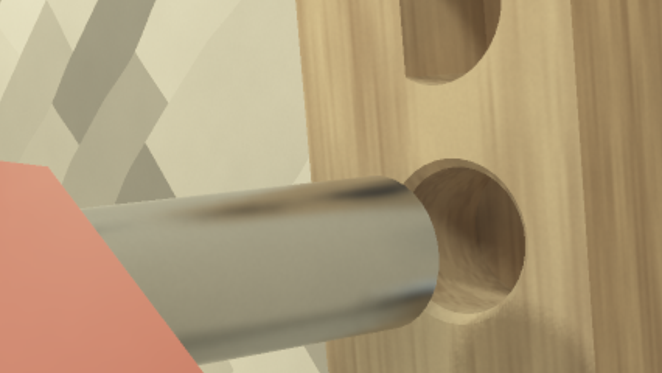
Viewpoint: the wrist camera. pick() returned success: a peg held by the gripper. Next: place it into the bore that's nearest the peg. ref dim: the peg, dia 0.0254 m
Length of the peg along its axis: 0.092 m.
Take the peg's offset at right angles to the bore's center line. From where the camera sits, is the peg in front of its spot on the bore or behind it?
in front
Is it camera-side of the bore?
Yes.
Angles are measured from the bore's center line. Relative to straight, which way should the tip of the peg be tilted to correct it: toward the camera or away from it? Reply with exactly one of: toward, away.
away
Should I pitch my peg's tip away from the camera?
Yes.
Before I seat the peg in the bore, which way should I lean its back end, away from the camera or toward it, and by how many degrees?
Toward the camera, by 3 degrees.
